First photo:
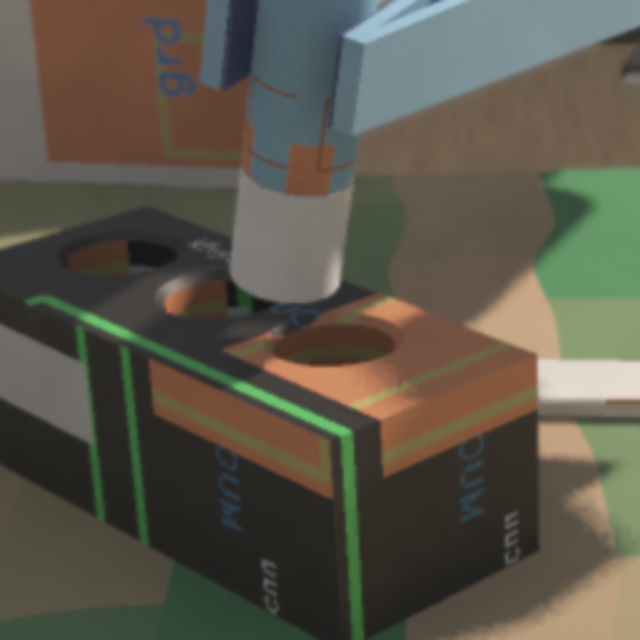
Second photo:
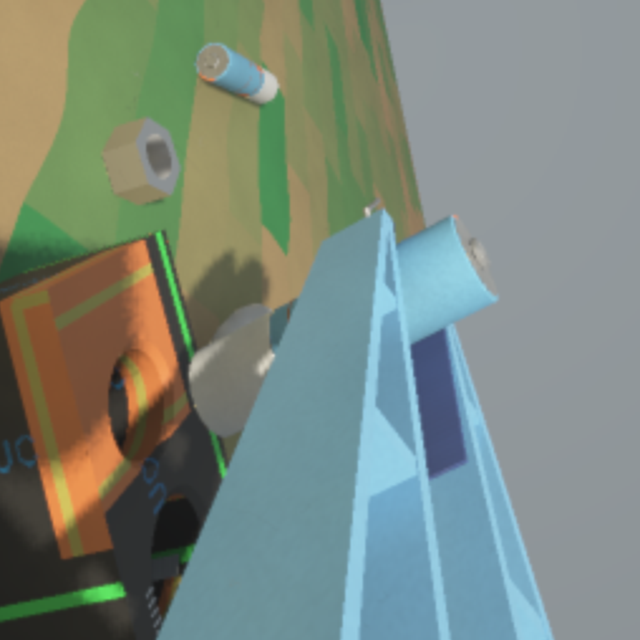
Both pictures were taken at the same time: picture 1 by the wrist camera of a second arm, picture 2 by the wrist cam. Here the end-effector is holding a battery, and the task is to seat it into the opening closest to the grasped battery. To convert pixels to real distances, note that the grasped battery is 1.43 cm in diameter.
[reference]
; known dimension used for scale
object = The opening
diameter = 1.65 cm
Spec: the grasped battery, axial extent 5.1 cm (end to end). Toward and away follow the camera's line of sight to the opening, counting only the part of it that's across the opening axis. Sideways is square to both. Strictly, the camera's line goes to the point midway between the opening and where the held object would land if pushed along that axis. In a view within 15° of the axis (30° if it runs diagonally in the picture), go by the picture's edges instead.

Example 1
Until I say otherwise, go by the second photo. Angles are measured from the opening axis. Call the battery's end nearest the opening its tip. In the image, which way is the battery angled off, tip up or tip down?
Tip down

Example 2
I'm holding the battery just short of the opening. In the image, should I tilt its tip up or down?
Up

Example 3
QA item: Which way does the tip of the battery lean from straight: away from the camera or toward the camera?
The tip leans 5.9° away from the camera.

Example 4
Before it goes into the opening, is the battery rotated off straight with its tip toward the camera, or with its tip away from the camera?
It's rotated with its tip away from the camera.

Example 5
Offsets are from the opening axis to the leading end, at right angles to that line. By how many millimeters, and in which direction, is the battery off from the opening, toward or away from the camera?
6.0 mm away from the camera

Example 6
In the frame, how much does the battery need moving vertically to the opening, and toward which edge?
1.2 mm, toward the top edge

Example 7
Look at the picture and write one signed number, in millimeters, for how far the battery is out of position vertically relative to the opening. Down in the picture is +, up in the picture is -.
+1.2 mm

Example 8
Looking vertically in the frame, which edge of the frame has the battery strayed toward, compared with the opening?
The bottom edge
